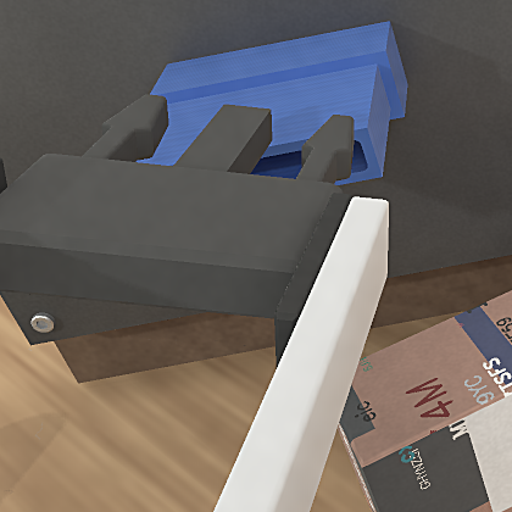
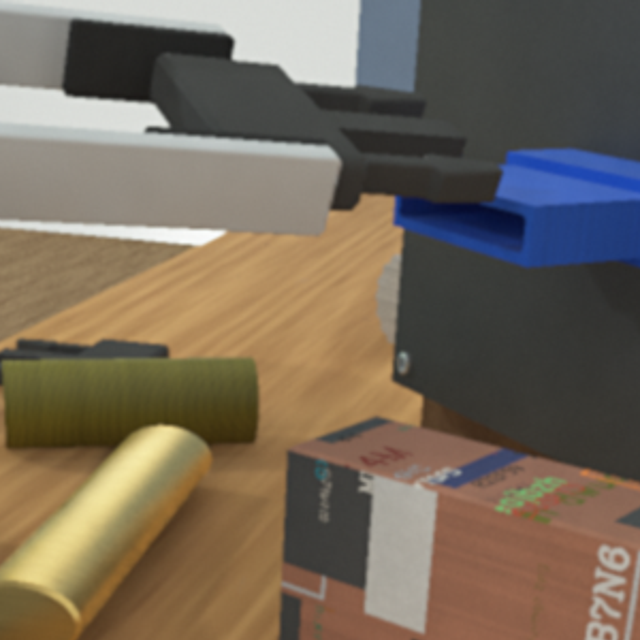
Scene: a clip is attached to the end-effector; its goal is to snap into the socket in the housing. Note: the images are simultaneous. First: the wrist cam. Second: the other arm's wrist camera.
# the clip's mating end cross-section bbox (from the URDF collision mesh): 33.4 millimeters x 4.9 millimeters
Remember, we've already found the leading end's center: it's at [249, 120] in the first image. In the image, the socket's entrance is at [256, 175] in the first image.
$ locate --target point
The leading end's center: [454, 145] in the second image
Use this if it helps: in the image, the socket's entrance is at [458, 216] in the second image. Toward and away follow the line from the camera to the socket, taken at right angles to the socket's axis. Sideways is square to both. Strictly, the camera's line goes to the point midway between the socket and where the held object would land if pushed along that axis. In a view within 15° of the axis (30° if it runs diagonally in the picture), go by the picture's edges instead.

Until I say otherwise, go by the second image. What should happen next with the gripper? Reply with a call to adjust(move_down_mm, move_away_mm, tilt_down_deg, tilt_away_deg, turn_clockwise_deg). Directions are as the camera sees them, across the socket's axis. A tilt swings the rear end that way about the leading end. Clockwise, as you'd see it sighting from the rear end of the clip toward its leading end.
adjust(10.4, 5.3, 6, -5, -16)
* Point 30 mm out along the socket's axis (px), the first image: [217, 292]
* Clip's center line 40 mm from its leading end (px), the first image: [141, 266]
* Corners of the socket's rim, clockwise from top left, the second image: [401, 182], [526, 215], [522, 253], [398, 216]
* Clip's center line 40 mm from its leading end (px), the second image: [205, 126]
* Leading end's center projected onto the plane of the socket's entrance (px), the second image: [478, 144]
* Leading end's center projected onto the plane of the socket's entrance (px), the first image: [254, 107]

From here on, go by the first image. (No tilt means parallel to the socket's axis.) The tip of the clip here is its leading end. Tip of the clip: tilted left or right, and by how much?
Right by 7°

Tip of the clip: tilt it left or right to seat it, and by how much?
Left by 7°
